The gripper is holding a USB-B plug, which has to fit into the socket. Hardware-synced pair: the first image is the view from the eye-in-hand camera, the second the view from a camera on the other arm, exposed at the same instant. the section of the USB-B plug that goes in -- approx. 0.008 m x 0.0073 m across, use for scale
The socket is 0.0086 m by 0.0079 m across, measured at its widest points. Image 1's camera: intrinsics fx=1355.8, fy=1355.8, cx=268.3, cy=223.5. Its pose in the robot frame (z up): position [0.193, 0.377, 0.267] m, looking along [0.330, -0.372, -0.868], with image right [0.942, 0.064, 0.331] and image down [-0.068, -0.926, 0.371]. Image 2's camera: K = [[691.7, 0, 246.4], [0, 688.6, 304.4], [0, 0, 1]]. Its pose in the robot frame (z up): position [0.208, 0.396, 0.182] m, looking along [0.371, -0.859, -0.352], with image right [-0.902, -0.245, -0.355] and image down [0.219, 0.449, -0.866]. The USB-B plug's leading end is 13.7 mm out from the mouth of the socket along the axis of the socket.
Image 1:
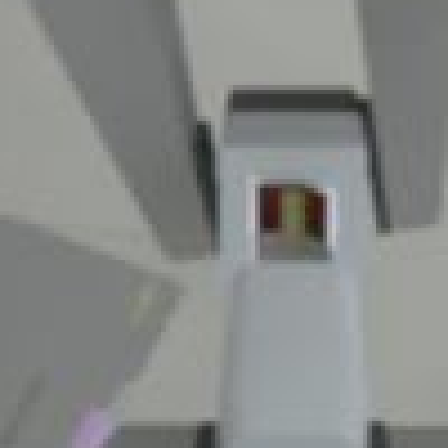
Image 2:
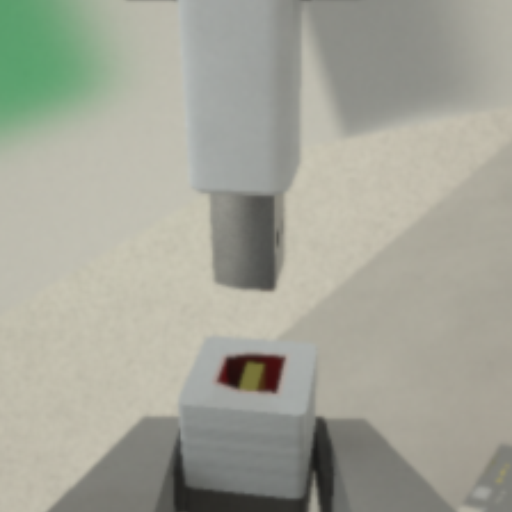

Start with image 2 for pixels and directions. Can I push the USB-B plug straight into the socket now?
Yes. It's lined up and straight, so guide it straight in.
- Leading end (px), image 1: [292, 271]
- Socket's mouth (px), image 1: [292, 220]
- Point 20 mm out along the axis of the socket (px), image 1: [292, 298]
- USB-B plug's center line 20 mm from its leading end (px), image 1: [292, 366]
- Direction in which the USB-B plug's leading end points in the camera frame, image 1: [0.02, -0.36, 0.93]
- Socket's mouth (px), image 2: [251, 371]
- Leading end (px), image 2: [249, 275]
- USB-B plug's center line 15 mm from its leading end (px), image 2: [246, 150]
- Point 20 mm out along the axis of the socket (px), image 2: [248, 225]
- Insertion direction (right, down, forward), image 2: [0.02, 0.88, 0.47]
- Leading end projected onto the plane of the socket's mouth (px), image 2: [251, 371]
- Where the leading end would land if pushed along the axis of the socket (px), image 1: [292, 220]
